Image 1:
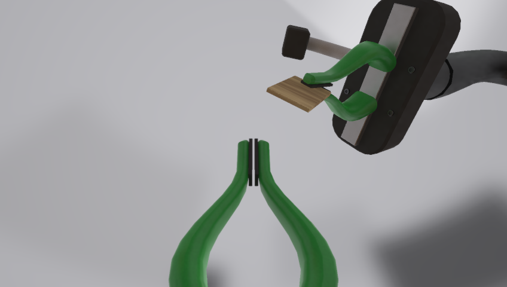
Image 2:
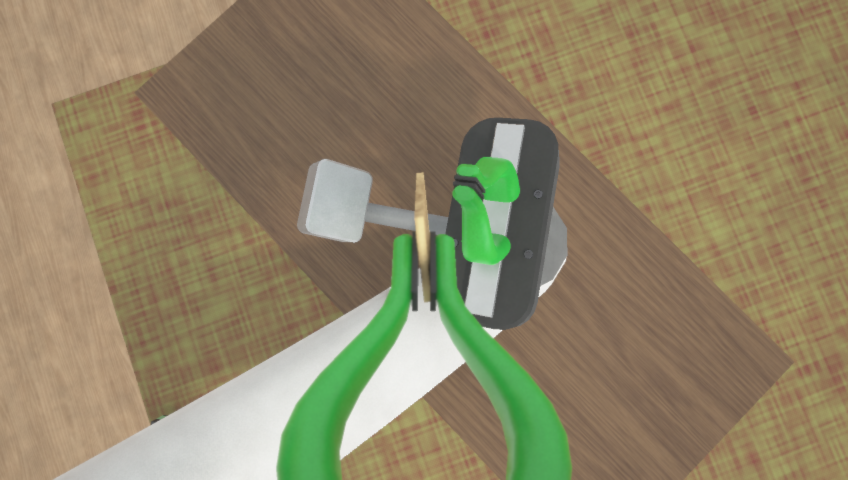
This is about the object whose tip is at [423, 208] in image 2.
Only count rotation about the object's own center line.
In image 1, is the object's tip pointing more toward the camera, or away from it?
toward
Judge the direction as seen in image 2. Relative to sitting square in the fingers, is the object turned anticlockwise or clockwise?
anticlockwise
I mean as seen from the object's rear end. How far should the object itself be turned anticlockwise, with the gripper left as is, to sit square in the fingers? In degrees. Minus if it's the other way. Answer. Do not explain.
-5
